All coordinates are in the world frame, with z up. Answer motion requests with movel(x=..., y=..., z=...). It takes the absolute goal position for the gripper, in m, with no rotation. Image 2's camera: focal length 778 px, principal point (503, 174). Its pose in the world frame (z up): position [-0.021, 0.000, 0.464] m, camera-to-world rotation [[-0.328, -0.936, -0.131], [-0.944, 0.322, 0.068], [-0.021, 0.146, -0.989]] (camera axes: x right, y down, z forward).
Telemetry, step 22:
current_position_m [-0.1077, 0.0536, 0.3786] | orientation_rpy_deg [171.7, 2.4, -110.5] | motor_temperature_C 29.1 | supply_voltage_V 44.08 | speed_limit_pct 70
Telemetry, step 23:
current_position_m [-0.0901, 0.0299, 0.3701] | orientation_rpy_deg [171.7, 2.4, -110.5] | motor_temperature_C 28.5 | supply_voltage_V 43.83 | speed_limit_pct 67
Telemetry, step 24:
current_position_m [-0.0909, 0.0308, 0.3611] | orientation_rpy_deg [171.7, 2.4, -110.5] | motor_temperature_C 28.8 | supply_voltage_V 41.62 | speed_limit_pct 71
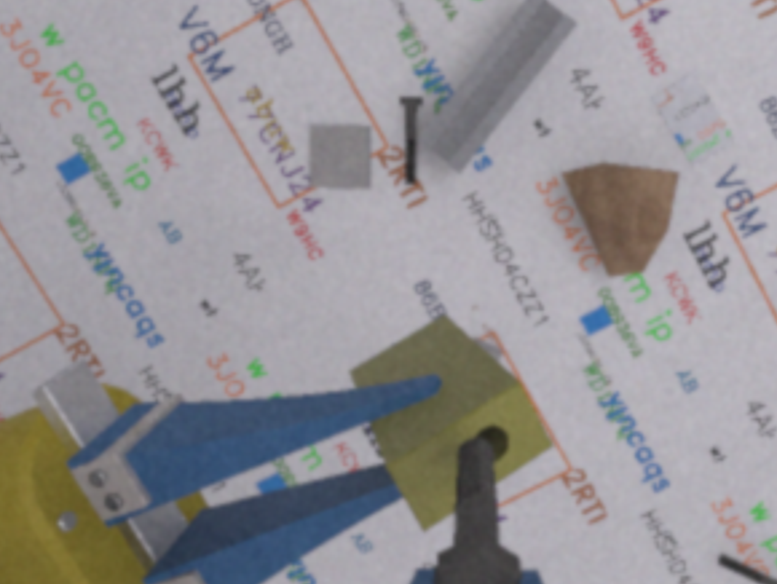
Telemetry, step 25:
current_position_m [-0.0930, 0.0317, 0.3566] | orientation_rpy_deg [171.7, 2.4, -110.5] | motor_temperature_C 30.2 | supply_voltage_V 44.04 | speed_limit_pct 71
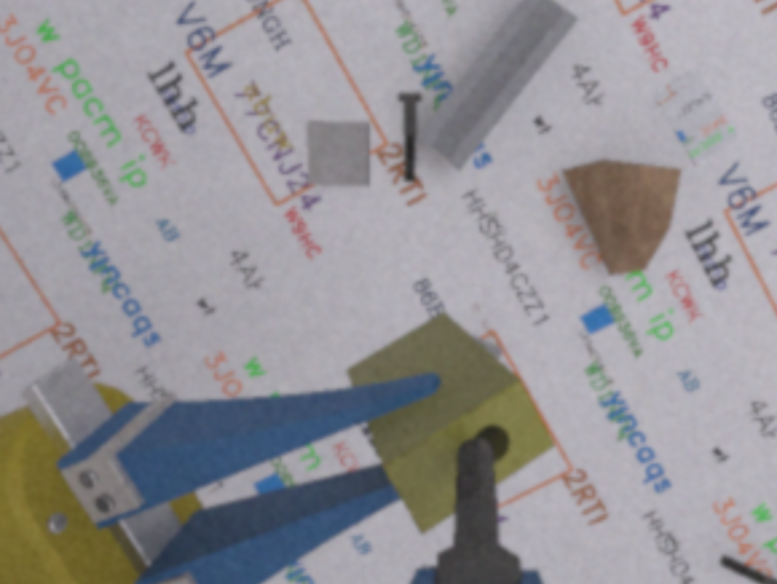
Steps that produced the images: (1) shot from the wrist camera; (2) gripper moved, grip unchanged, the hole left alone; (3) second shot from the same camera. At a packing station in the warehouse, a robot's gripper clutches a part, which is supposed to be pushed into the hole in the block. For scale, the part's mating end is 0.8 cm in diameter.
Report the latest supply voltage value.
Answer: 44.04 V
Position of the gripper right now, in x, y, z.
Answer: [-0.0930, 0.0317, 0.3566]
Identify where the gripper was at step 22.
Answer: [-0.1077, 0.0536, 0.3786]
